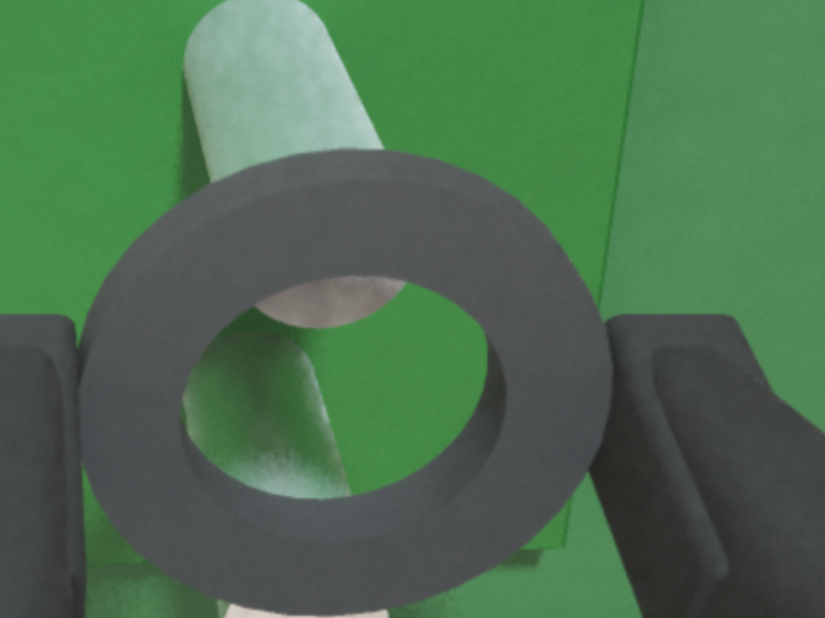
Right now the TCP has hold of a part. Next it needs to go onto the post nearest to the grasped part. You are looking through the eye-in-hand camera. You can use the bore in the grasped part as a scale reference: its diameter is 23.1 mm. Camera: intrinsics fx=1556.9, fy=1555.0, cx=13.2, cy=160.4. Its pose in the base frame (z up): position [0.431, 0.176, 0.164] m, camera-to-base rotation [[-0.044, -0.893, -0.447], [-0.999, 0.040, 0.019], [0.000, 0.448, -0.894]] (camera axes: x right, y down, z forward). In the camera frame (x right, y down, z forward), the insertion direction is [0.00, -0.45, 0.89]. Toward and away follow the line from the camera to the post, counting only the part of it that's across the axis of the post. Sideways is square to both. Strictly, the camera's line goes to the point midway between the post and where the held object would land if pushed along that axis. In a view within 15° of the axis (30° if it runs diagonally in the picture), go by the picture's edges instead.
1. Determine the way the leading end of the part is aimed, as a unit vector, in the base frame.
[0.01, 0.00, -1.00]
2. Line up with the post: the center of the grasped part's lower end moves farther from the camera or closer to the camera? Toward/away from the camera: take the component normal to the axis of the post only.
Closer
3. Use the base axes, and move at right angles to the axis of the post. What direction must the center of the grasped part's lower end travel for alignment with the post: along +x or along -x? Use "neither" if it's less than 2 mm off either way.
+x
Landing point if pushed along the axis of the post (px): (301, 286)
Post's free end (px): (325, 248)
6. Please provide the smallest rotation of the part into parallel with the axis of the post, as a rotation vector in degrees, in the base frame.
[0, 0, 0]
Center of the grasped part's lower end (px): (330, 375)
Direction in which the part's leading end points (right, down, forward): [0.00, -0.45, 0.89]
